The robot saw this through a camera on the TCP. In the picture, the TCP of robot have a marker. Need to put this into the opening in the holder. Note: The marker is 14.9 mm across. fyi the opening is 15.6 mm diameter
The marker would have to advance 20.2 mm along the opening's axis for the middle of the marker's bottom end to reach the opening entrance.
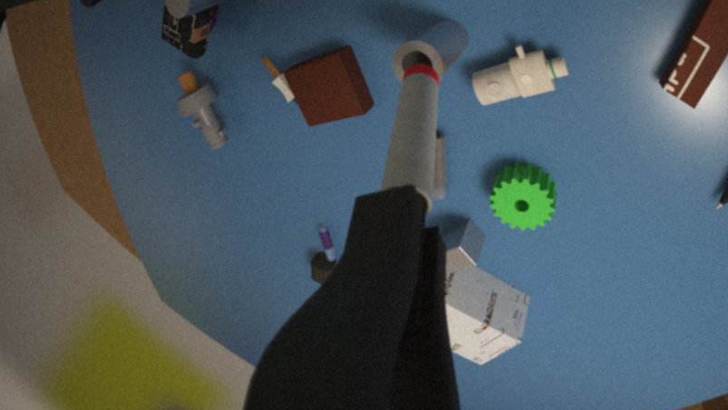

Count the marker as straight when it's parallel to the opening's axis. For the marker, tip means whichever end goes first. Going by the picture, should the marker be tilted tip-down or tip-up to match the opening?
tip-down

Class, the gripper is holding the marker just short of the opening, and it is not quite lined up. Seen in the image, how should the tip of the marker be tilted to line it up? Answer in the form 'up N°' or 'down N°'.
down 6°

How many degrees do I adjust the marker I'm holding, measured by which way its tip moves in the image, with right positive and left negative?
16°

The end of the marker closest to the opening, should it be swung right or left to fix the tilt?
It should be swung right.

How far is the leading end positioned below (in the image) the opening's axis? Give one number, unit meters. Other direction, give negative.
-0.0023

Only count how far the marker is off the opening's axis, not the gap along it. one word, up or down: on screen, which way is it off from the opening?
up

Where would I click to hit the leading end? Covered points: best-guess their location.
x=421, y=78

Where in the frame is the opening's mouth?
x=417, y=65

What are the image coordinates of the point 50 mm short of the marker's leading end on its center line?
x=411, y=151

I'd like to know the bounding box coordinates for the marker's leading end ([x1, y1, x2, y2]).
[406, 65, 436, 91]

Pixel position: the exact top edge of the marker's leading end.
x=421, y=64

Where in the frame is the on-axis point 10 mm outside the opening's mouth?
x=409, y=72

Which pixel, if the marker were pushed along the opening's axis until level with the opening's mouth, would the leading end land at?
x=435, y=63

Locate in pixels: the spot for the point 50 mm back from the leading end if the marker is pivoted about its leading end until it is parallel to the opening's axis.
x=368, y=134
